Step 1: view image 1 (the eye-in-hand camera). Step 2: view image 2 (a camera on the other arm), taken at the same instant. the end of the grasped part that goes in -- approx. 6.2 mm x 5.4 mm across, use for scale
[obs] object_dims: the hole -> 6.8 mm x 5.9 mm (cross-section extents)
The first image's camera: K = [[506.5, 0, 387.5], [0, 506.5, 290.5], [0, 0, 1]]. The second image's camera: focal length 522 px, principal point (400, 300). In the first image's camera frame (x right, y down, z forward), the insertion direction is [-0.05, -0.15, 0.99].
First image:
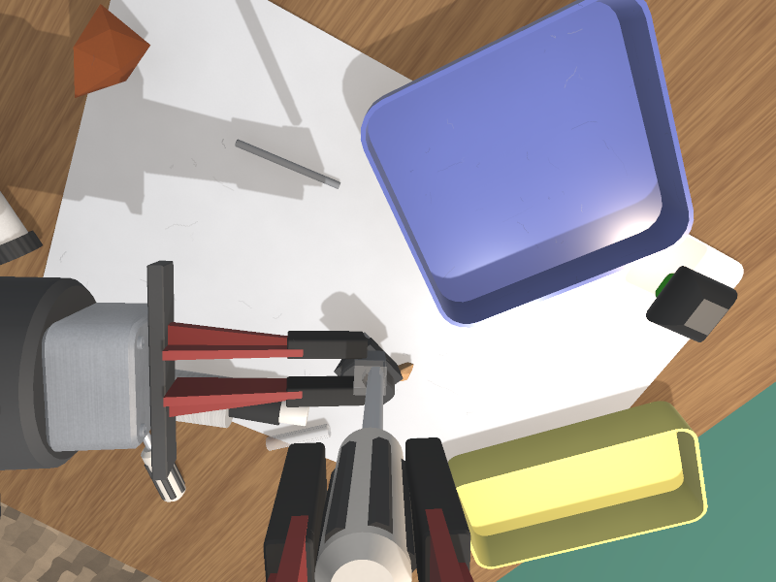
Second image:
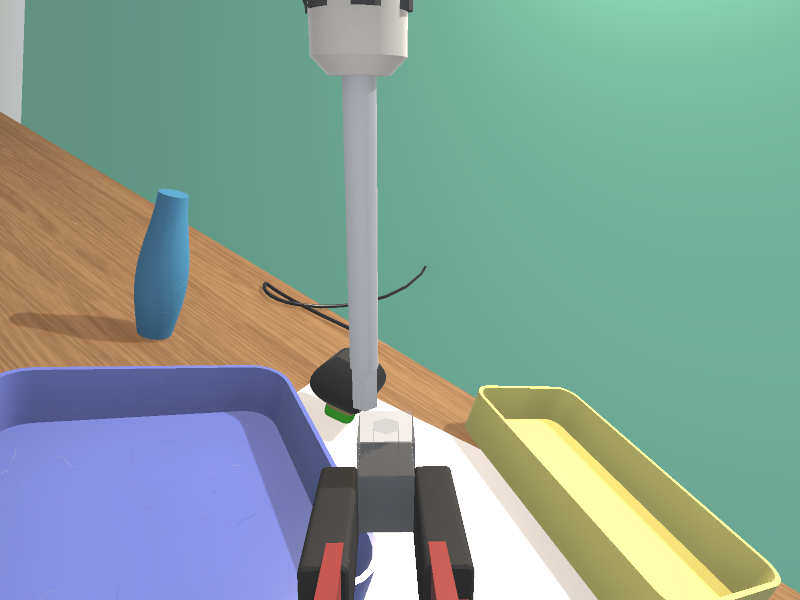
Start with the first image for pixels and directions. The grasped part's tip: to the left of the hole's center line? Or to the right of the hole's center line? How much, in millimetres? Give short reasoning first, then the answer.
Tip at (375, 373), hole at (370, 380)
Gap along the axis ≈ 4.3 mm
Pushed straight in, it lands at (375, 369)
Its miss has a component of 6.3 px right
Scale that way ≈ 2.43 px/mm
Offset = 6.3 / 2.43 = 2.6 mm
So: 2.6 mm right
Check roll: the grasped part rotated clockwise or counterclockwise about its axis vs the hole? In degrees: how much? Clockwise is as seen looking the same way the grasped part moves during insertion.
4° counterclockwise
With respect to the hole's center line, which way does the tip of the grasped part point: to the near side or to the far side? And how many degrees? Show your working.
If it were straight, the grasped part would be seen about 18° from end-on
It's seen about 18° from end-on
Its tail end leans 18 - 18 = 0°
So: 0°
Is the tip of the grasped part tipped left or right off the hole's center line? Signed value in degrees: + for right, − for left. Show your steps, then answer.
Tip at (375, 373)
50 mm back along its center line: (372, 424)
If it were straight, that would be at (380, 424)
The difference has a component of 8.1 px left
At about 3.28 px/mm, that's 8.1 / 3.28 = 2.5 mm
Its tail end leans asin(2.5 / 50) = 3° that way, so its tip points right
So: 3
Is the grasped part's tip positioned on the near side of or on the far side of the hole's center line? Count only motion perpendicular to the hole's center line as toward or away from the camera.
near side
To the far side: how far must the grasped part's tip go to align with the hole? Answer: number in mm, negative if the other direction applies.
4.5
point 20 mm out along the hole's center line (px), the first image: (371, 398)
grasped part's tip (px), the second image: (364, 404)
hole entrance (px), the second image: (386, 425)
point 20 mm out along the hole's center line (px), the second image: (385, 344)
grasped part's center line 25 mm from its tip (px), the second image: (363, 302)
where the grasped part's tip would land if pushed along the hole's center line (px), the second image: (365, 421)
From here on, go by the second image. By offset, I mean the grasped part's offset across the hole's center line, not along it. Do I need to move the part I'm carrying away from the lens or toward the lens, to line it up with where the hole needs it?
I need to move it toward the lens.
